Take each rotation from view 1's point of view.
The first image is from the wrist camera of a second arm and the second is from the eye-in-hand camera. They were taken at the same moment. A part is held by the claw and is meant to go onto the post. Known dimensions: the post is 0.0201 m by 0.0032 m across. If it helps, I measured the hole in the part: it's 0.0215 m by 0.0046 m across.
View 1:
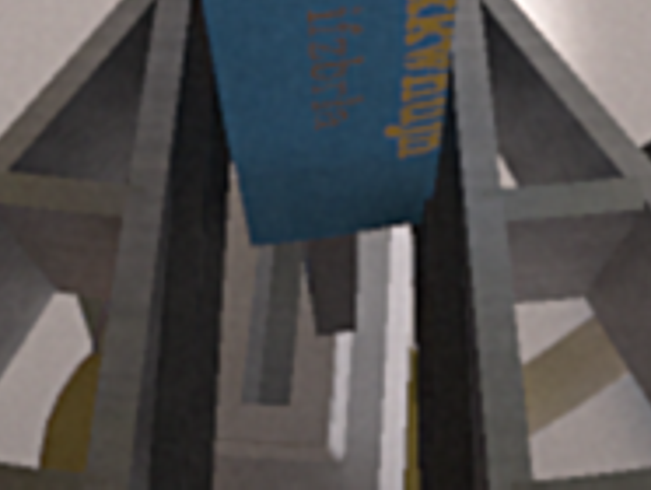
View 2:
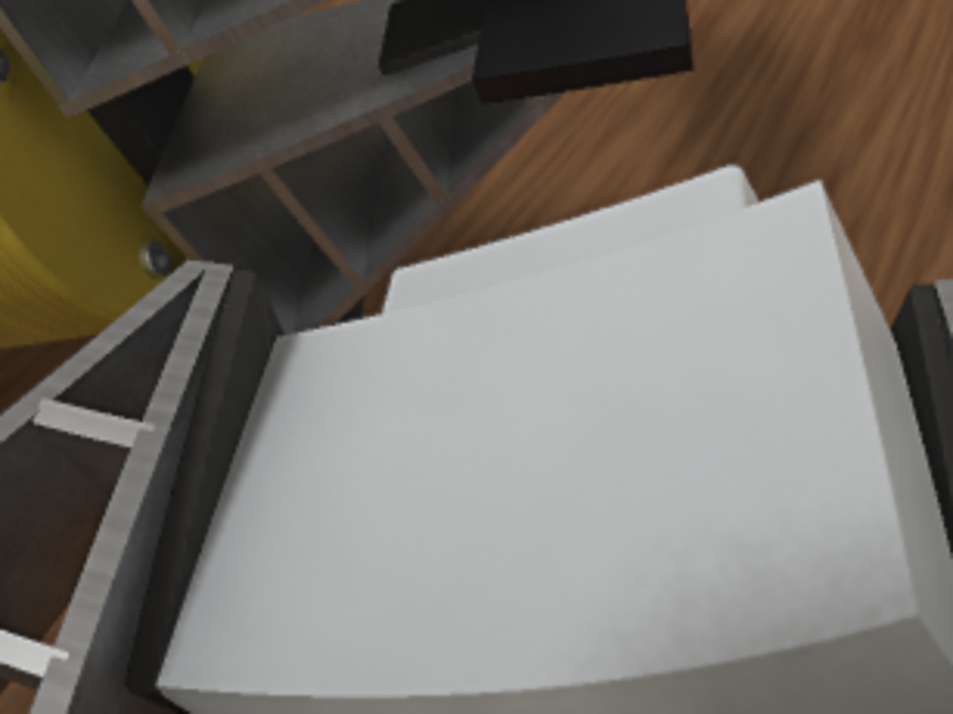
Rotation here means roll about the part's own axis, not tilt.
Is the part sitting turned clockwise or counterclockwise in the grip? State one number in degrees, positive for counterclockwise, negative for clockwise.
-25.9

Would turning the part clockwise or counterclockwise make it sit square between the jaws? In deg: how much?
Counterclockwise, 25.9 degrees

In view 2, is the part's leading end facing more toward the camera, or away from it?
Away
